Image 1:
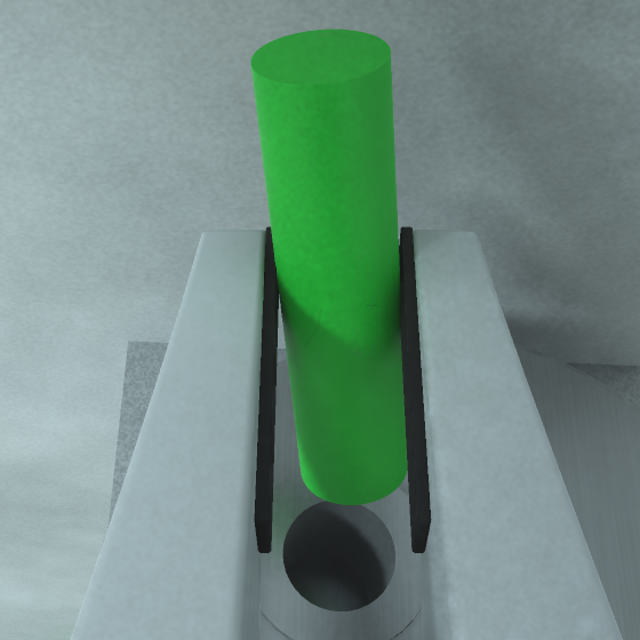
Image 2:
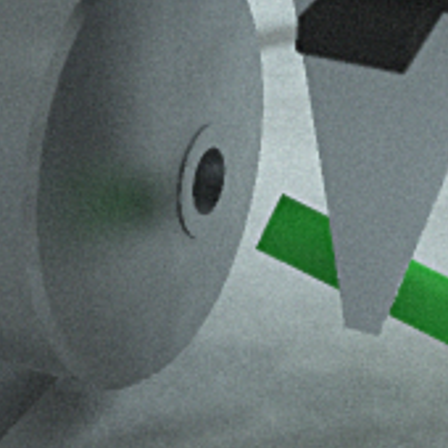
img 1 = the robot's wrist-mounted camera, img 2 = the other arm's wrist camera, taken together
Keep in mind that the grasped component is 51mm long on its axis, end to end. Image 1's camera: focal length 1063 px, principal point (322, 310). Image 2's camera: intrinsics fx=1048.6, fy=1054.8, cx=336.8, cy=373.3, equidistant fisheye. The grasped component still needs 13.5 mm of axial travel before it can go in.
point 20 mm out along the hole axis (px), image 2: (297, 196)
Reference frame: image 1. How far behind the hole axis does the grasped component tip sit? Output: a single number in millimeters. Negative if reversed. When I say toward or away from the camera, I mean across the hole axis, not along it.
6
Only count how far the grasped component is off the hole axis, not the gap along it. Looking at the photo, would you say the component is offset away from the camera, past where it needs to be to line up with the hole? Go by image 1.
Yes
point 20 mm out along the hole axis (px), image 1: (359, 501)
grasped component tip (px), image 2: (268, 221)
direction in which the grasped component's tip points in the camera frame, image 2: [-0.89, -0.44, -0.12]
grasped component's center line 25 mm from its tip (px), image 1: (340, 293)
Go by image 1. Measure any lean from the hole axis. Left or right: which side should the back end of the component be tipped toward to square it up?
Right
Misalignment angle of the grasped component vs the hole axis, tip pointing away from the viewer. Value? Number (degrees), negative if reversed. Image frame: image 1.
-21
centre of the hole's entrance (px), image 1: (339, 554)
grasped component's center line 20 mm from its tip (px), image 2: (354, 264)
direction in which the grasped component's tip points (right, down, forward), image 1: [0.08, 0.81, 0.58]
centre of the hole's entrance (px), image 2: (209, 181)
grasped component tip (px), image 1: (354, 465)
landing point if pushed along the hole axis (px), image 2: (210, 210)
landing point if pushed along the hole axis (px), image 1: (341, 503)
